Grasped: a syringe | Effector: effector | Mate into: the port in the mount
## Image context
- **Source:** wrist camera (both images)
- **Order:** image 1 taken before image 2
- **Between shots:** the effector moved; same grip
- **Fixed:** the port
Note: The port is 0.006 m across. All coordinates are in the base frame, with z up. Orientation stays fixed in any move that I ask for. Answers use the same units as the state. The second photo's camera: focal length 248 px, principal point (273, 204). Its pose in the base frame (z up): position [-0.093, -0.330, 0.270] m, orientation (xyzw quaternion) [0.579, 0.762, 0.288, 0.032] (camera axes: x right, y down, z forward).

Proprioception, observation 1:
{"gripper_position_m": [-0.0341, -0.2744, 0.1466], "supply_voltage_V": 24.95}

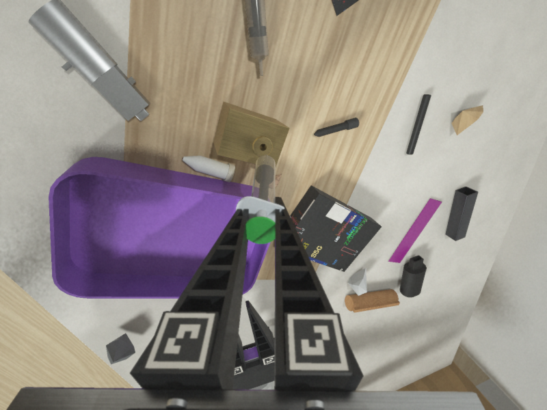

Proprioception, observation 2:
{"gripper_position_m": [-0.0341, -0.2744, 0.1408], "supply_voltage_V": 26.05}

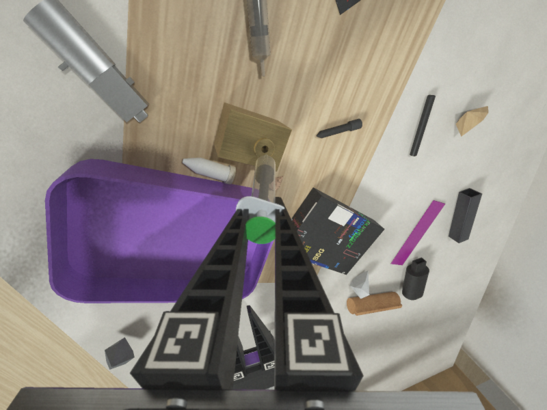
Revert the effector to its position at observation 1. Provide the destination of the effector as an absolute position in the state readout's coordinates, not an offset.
[-0.0341, -0.2744, 0.1466]
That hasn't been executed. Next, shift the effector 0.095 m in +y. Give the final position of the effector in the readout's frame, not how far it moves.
[-0.0341, -0.1794, 0.1408]
